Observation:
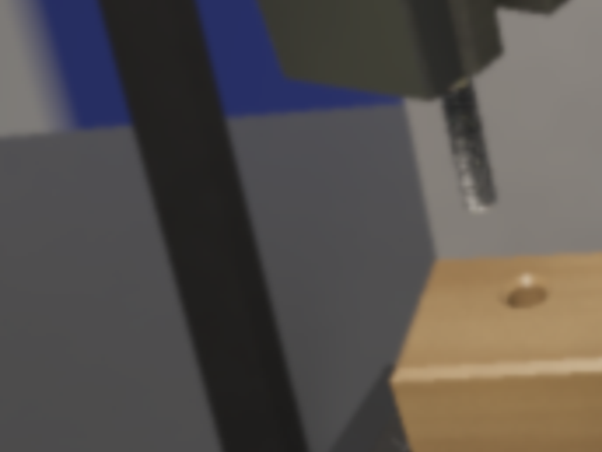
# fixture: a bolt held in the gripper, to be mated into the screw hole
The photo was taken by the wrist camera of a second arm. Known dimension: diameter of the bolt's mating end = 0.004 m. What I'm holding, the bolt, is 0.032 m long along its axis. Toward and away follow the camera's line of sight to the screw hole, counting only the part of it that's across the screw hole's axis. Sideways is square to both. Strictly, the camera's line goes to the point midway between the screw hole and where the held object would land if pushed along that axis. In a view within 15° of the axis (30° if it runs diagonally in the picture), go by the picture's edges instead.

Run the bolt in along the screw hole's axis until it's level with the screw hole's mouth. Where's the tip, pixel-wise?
(497, 279)
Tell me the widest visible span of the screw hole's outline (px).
41 px
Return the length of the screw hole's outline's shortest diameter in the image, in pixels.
24 px
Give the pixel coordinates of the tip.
(480, 202)
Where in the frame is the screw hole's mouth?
(525, 291)
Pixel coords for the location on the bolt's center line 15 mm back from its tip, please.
(457, 93)
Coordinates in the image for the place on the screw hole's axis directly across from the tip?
(510, 214)
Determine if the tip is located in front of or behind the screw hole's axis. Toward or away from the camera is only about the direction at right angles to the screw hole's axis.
behind
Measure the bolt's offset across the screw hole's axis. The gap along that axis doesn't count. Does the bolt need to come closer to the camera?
Yes.
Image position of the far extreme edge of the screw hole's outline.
(523, 280)
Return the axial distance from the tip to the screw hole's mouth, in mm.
11.7 mm
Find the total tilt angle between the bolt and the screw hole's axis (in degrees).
0.8°
